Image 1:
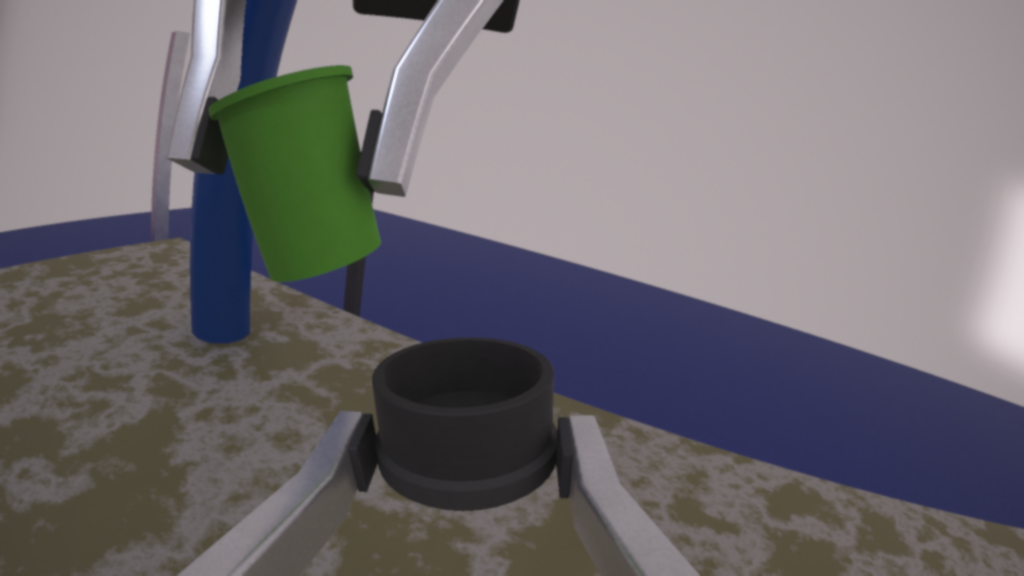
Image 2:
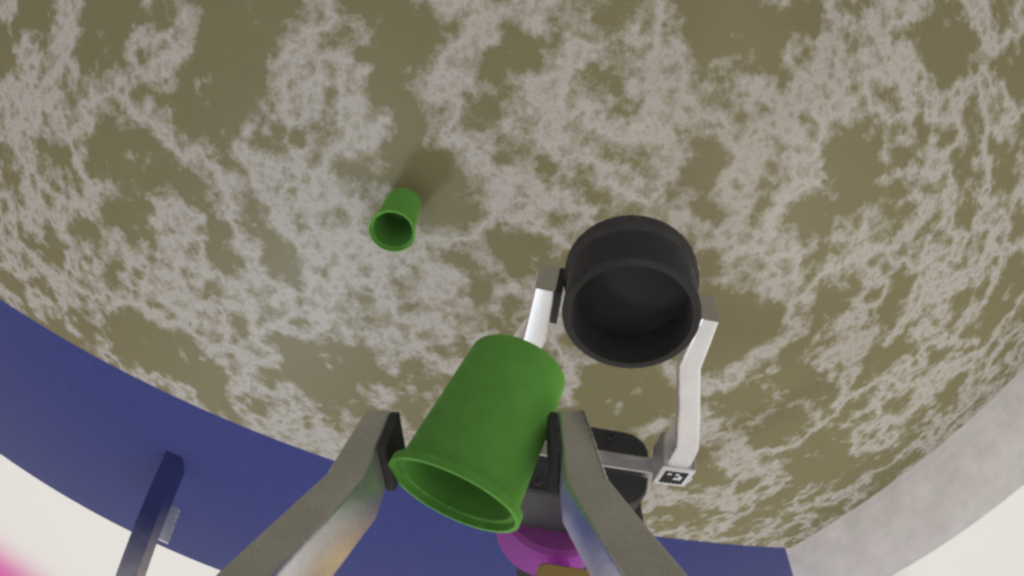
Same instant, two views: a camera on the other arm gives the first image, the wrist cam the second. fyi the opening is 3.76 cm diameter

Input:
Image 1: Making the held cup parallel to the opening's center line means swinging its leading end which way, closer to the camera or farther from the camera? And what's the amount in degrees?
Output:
closer, 4°
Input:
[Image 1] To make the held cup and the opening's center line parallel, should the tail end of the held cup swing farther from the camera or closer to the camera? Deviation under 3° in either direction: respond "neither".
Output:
farther
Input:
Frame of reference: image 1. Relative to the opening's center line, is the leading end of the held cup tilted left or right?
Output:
right
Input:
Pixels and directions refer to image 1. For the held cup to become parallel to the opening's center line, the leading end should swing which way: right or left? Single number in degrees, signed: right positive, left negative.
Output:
-12
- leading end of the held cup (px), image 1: (325, 257)
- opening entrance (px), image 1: (462, 368)
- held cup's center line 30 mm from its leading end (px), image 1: (289, 127)
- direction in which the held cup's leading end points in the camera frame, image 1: [0.18, 0.91, 0.38]
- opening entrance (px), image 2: (631, 318)
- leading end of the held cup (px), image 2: (516, 370)
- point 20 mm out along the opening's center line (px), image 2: (631, 364)
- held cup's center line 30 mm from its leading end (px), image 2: (468, 466)
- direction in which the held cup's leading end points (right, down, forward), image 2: [0.37, -0.64, 0.68]
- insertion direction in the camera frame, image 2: [0.19, -0.58, 0.79]
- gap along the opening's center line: 27.3 mm
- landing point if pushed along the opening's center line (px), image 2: (533, 307)
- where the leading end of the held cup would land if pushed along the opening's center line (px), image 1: (338, 370)
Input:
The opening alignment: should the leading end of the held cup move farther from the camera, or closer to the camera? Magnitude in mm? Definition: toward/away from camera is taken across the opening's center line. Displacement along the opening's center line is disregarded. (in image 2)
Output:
closer, 0.5 mm
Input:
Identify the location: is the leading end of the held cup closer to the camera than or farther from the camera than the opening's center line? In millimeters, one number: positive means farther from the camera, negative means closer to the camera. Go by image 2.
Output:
0.5
